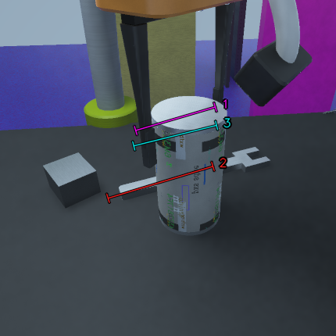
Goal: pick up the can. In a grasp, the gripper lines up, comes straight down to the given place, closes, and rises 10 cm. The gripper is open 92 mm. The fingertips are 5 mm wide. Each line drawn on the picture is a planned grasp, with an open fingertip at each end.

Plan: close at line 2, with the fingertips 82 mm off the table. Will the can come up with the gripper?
No.
